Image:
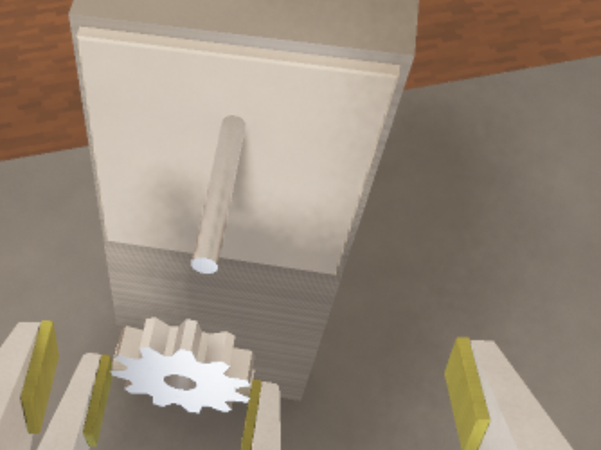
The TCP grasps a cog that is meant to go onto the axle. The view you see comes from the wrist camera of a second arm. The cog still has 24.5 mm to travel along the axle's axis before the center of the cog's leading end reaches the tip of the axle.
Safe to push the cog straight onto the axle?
Yes. It's lined up and straight, so guide it straight on.
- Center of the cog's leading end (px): x=186, y=354
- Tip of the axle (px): x=204, y=265
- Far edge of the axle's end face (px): x=202, y=272
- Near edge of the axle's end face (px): x=205, y=258
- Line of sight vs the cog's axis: 63°
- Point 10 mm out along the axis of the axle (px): x=197, y=300
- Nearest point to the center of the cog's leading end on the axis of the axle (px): x=186, y=353
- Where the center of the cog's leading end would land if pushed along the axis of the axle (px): x=204, y=266
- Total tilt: 0°
